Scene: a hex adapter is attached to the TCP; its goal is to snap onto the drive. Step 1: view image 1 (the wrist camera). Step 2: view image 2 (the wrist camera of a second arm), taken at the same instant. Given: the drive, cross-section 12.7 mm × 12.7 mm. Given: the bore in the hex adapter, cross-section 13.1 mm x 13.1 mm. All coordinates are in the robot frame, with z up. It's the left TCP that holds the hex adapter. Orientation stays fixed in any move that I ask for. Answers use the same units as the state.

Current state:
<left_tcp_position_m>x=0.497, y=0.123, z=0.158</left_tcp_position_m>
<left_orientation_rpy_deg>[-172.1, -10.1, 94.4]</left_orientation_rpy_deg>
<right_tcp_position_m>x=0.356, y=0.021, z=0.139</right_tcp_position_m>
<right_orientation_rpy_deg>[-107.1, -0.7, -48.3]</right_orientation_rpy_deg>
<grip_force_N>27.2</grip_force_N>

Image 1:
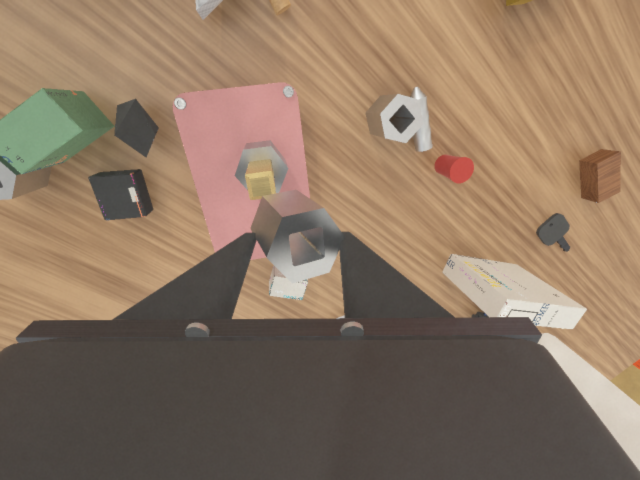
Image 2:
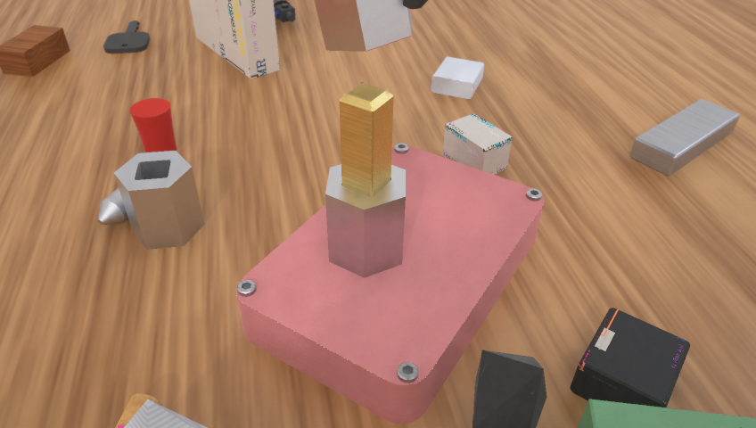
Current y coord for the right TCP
0.021
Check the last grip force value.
27.2 N
